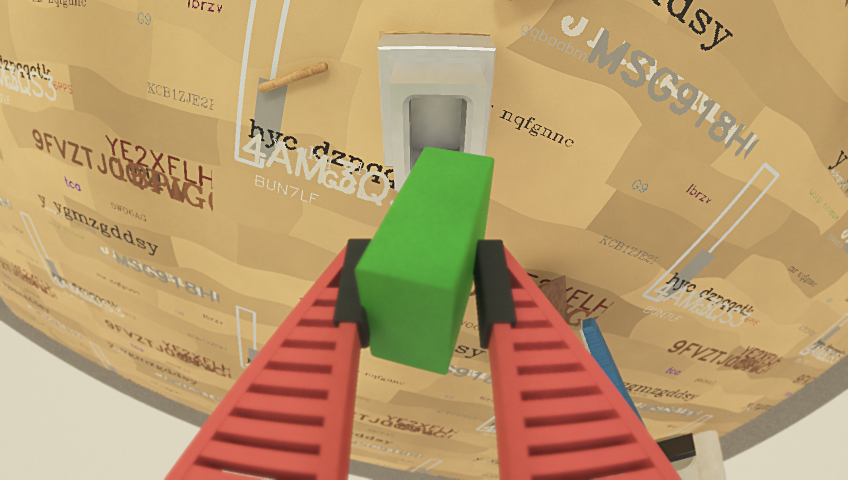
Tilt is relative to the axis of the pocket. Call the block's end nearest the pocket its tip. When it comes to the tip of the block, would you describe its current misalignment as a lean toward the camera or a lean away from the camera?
Away
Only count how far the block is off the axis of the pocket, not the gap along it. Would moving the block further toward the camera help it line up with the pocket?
No
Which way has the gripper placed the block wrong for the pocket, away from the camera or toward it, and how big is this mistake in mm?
Toward the camera, 5.7 mm.
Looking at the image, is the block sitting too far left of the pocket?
No
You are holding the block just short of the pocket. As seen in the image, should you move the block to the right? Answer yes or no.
No
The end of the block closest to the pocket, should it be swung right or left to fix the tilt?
It should be swung left.
